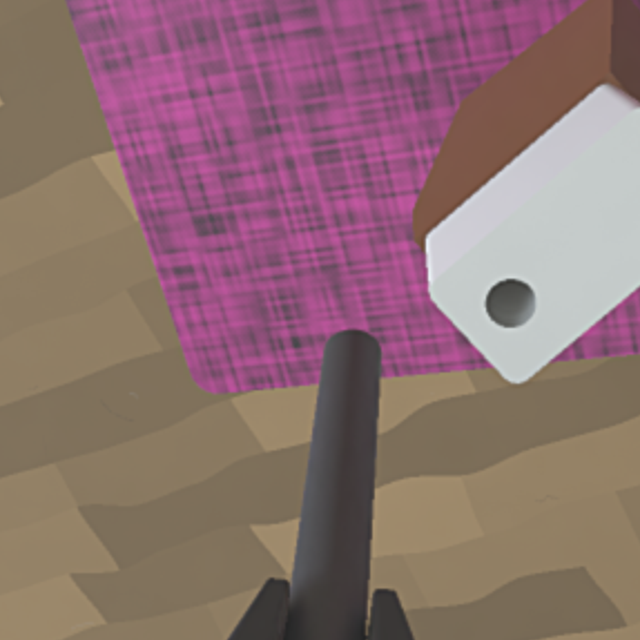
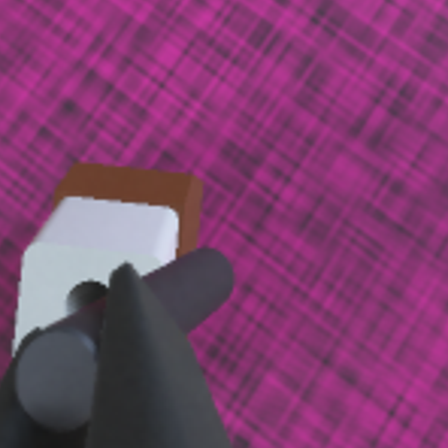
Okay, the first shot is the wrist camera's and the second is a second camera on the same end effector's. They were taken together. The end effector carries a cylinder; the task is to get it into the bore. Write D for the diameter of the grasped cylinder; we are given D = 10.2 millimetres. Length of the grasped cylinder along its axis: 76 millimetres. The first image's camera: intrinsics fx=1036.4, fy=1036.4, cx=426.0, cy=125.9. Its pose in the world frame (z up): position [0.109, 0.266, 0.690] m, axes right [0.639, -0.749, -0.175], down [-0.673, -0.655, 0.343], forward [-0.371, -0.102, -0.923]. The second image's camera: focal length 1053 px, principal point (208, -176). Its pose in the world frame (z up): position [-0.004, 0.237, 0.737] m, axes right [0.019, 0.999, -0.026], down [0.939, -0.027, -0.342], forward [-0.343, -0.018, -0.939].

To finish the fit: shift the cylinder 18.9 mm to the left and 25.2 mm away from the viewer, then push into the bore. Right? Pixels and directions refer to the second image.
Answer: No. Tilt the cylinder's back end 11.7° to the right and 7.8° away from the viewer, pivoting on its leading end. Then make that move, and push it straight in.
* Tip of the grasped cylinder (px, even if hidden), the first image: (353, 351)
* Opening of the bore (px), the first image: (511, 303)
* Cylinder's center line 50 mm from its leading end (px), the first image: (330, 585)
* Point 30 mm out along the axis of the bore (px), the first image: (528, 360)
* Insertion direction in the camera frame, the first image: [-0.02, -0.18, 0.98]
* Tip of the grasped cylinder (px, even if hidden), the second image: (206, 278)
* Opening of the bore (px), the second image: (90, 307)
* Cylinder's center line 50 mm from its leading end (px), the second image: (125, 332)
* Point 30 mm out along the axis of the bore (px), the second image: (62, 370)
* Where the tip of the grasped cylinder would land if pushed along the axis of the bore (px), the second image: (215, 218)
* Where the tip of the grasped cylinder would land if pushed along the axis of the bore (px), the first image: (360, 285)
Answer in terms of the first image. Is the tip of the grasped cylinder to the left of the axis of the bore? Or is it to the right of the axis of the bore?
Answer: Left
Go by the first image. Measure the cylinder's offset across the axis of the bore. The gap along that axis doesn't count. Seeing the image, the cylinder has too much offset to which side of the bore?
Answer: The left
